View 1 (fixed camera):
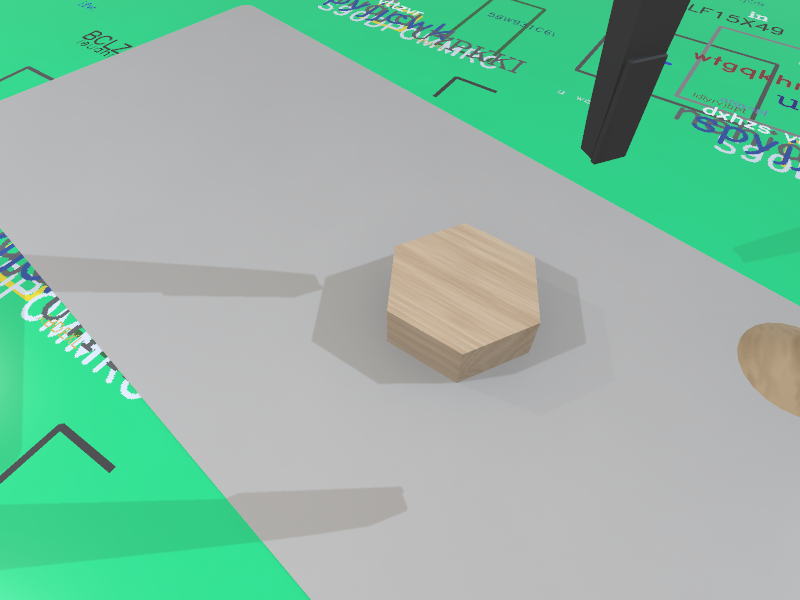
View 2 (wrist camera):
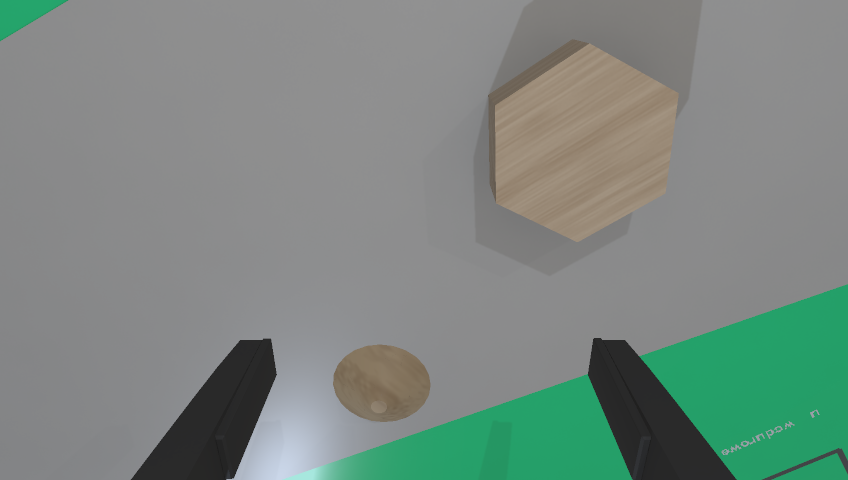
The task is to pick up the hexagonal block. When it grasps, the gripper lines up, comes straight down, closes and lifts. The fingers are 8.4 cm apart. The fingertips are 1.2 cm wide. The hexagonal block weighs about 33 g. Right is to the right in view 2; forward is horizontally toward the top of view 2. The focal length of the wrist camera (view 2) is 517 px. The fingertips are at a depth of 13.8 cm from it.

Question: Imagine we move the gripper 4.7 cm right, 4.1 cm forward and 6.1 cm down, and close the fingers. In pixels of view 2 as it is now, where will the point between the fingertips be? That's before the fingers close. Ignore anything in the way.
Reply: (571, 146)

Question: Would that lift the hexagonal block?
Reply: Yes

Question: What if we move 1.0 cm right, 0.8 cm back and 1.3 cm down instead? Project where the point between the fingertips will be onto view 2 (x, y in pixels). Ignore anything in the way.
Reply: (464, 352)

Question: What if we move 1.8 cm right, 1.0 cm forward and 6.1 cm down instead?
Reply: (481, 230)

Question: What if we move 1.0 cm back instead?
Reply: (431, 386)
